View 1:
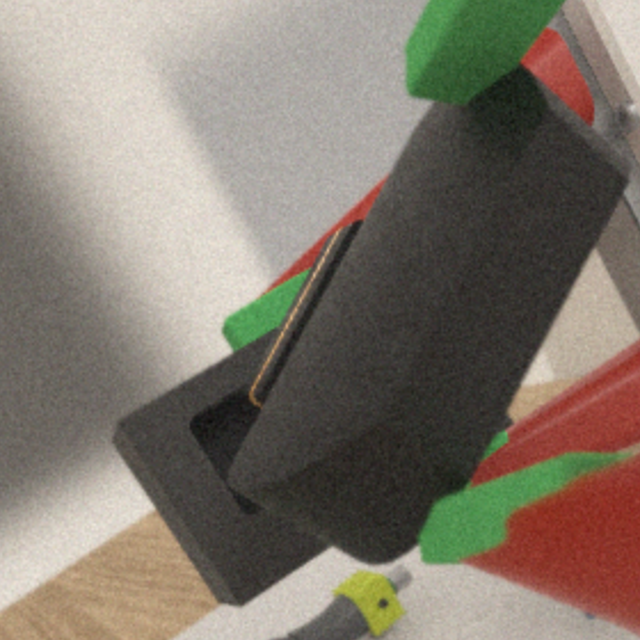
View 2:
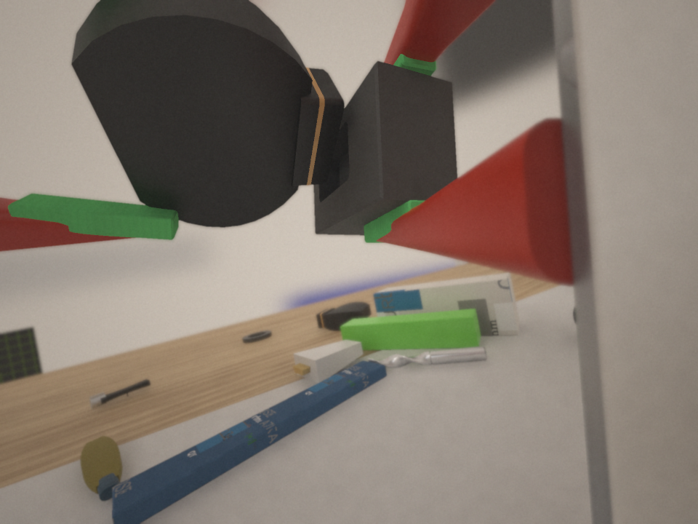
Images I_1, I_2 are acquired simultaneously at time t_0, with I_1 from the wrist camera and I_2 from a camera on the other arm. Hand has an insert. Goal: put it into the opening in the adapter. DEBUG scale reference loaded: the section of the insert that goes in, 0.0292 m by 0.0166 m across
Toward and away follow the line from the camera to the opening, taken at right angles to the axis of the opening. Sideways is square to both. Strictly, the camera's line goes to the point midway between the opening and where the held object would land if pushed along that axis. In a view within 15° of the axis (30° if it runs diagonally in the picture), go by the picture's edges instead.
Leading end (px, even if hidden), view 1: (327, 345)
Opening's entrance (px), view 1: (296, 421)
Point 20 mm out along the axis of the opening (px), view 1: (330, 398)
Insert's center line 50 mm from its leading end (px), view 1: (486, 303)
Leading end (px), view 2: (326, 131)
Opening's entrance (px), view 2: (331, 167)
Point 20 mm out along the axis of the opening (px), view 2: (272, 160)
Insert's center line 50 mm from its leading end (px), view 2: (136, 131)
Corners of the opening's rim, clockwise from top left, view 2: (347, 119), (349, 178), (319, 203), (318, 158)
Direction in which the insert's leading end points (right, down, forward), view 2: [0.91, -0.17, 0.38]
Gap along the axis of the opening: 5 mm
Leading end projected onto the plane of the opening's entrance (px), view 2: (340, 134)
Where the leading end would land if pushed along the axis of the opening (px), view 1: (319, 352)
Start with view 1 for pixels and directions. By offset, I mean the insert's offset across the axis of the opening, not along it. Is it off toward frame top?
Yes
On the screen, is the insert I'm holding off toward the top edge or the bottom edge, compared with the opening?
top
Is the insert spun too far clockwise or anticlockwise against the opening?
anticlockwise
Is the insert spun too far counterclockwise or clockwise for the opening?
Counterclockwise
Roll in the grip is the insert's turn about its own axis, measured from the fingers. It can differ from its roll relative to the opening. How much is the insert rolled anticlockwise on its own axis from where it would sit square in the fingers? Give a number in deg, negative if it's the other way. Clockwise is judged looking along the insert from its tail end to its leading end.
-28
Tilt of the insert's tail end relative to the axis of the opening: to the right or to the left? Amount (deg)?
Right, 4 deg
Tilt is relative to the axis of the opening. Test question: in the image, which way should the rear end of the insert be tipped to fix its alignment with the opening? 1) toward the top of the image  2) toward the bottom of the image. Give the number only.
1
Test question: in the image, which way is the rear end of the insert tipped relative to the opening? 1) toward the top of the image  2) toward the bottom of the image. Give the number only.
2
